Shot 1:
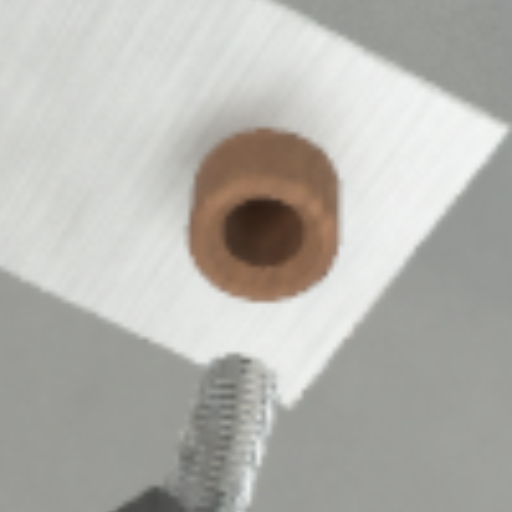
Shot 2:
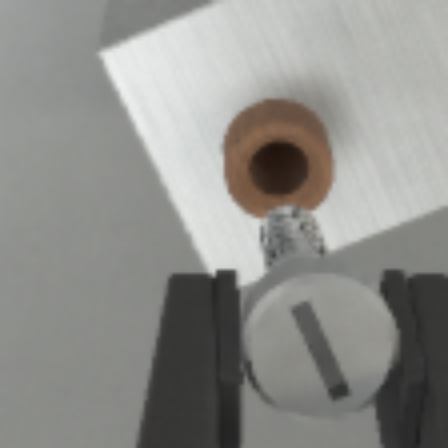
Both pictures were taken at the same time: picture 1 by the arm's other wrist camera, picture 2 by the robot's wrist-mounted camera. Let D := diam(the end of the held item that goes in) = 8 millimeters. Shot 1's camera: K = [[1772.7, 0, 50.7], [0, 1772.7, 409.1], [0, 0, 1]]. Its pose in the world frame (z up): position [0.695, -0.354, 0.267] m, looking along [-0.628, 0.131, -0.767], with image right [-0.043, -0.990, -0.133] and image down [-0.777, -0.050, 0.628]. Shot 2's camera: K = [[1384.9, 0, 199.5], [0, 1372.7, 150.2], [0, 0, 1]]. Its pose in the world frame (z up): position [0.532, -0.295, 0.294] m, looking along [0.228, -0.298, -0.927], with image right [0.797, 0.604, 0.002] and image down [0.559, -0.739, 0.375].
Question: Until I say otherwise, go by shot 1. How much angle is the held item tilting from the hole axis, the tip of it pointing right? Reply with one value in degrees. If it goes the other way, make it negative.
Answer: 9
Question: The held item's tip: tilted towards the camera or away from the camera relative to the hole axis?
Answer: Towards
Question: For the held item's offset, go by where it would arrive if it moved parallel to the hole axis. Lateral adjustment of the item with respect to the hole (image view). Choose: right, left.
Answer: Right
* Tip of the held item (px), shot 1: x=242, y=381
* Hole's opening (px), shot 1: x=262, y=242
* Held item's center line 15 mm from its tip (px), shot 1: x=207, y=494
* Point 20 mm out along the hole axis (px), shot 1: x=254, y=355
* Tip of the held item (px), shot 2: x=289, y=232
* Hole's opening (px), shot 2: x=279, y=173
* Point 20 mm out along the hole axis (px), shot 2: x=287, y=231
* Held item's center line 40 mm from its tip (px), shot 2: x=313, y=323
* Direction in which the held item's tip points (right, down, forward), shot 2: [0.00, -0.17, 0.98]
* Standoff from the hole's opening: 23.1 mm
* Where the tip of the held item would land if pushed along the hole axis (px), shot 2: x=279, y=165
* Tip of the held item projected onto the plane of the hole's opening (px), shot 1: x=253, y=248
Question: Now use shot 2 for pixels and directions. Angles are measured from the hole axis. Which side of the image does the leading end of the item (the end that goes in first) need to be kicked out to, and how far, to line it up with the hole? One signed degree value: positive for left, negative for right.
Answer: -2°
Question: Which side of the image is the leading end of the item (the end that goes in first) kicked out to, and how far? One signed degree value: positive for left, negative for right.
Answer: 2°
